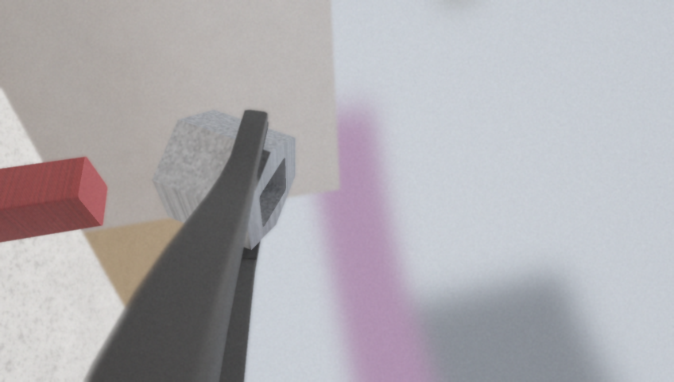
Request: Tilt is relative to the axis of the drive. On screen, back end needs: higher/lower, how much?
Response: Higher, 27°

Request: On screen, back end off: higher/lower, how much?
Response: Lower, 27°

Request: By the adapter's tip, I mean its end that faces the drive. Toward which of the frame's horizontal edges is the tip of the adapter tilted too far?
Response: Toward the top edge

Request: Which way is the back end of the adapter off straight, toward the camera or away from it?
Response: Toward the camera, by 22°.

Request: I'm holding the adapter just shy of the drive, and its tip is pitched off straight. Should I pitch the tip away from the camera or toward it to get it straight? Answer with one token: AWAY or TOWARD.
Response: TOWARD

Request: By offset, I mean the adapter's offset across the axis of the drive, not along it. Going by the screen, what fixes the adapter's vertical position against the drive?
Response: Bring it lower
